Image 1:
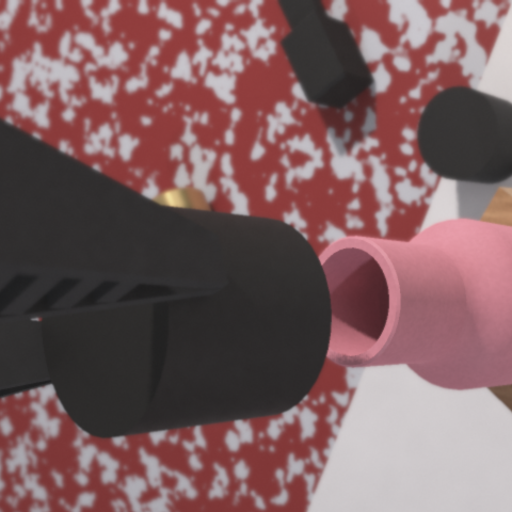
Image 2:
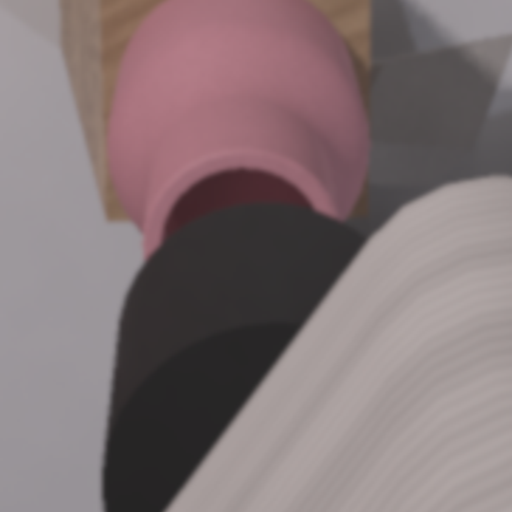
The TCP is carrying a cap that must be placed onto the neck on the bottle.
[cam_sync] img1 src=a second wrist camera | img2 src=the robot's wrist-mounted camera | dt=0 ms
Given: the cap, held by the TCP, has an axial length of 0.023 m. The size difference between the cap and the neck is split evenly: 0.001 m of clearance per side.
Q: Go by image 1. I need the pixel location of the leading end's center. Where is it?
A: [263, 317]
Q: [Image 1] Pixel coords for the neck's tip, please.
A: [348, 301]
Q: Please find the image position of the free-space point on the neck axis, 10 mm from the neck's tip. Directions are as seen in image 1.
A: [298, 300]
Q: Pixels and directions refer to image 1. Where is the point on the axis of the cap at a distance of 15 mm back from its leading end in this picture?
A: [163, 317]
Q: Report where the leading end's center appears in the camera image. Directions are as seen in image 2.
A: [264, 338]
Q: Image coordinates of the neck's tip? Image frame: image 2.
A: [242, 244]
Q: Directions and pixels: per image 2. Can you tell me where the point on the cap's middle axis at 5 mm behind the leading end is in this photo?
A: [266, 366]
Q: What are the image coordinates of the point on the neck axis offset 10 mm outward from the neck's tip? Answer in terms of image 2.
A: [244, 289]
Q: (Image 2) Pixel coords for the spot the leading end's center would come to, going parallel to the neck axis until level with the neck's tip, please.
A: [259, 259]
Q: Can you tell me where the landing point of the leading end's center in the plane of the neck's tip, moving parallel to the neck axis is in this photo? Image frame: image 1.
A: [350, 317]
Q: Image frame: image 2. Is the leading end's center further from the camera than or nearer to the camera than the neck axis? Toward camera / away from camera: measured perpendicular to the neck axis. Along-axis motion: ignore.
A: Further
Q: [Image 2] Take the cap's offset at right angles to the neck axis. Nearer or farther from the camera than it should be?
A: farther
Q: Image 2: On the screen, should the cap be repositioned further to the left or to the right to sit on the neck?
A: It should be repositioned further to the left.
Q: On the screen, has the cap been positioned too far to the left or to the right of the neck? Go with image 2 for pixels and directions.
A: It has been positioned too far to the right.
